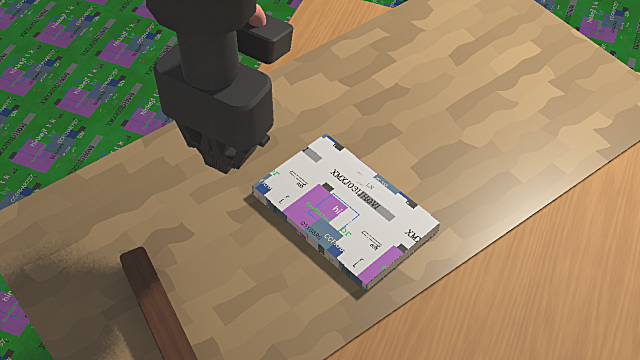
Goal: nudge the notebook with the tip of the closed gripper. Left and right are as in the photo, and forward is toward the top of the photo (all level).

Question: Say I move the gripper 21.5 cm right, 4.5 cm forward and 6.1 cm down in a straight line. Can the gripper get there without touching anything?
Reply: Yes
